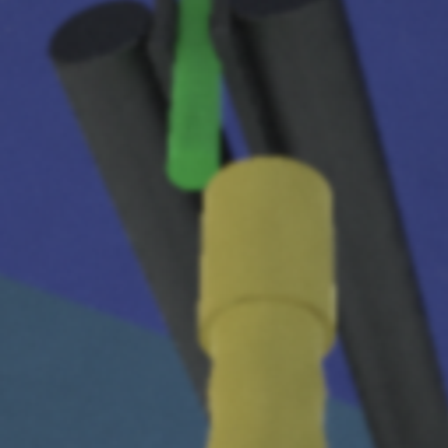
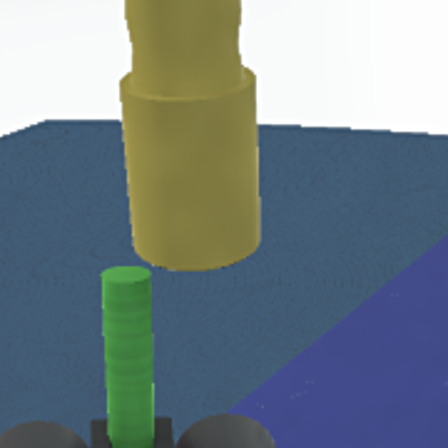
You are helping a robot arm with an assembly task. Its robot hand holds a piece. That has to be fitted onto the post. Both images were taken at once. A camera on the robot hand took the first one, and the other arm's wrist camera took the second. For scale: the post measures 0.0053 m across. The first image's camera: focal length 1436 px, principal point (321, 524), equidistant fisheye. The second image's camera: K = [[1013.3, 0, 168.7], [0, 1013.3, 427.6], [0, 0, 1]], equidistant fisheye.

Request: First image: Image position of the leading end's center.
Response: (267, 197)

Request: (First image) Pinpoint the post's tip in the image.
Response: (193, 170)

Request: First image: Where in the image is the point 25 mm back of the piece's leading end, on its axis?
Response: (267, 397)

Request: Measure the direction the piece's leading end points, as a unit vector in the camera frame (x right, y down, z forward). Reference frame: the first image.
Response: [-0.02, -0.88, 0.48]

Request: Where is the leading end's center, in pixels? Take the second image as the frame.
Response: (196, 242)

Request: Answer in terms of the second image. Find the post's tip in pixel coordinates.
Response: (126, 274)

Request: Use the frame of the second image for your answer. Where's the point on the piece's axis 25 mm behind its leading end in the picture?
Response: (182, 6)

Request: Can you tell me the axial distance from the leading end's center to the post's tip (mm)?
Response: 4.2 mm

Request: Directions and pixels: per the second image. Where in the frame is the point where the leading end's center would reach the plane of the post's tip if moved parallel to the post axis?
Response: (197, 280)

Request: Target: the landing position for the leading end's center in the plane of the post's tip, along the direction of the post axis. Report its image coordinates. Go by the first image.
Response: (267, 173)

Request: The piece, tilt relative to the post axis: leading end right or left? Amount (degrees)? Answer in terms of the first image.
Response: Right, 1°

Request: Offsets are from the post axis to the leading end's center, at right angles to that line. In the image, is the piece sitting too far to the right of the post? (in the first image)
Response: Yes

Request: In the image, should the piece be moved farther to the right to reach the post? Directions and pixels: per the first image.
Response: No

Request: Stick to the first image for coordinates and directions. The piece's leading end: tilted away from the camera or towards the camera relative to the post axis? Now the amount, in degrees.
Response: Towards, 10°

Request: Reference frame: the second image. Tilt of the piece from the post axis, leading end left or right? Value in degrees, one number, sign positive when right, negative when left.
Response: 3

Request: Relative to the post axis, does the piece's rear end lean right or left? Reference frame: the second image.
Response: Left

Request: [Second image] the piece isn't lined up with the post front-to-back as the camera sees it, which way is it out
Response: forward, toward the camera
